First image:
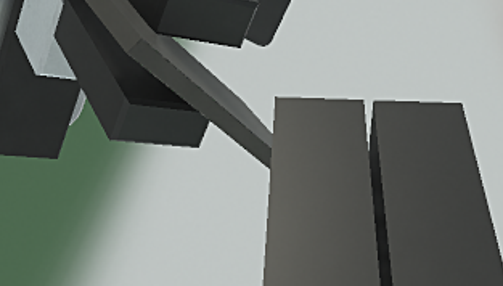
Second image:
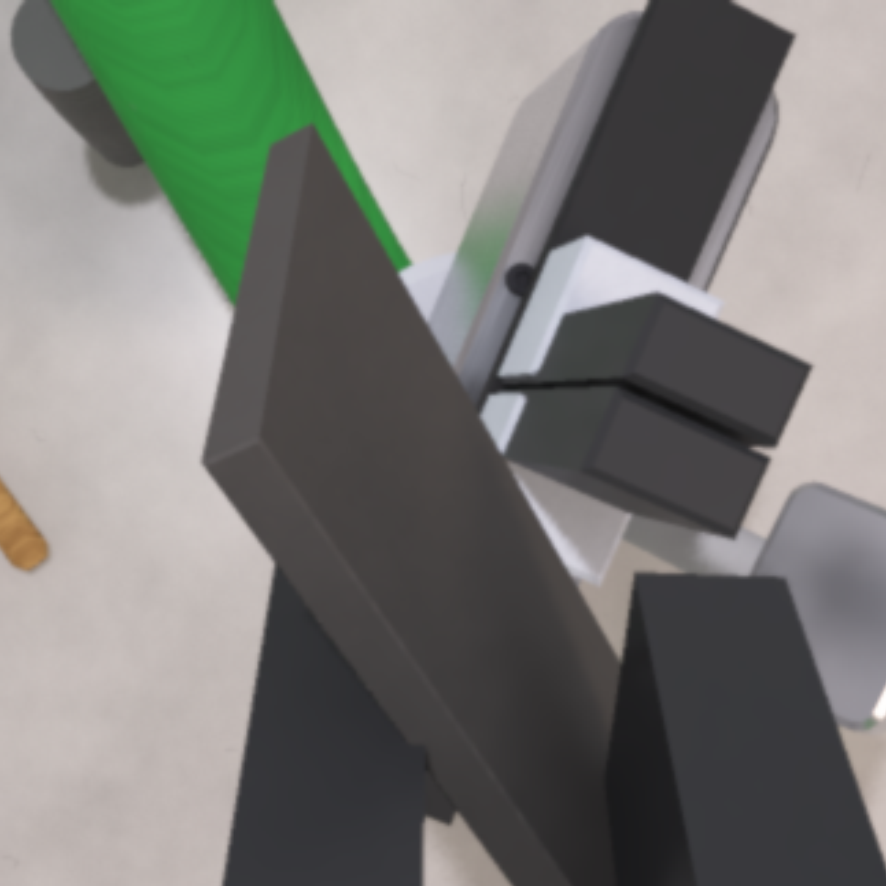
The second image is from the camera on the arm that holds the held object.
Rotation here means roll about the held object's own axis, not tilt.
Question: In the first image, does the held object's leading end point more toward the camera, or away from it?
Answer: Toward
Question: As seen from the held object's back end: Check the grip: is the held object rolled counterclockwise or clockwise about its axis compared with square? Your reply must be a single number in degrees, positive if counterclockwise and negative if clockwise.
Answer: 29
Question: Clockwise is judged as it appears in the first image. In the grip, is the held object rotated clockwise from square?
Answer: Yes
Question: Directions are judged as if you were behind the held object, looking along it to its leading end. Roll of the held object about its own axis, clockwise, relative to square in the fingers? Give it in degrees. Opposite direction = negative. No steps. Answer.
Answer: -29
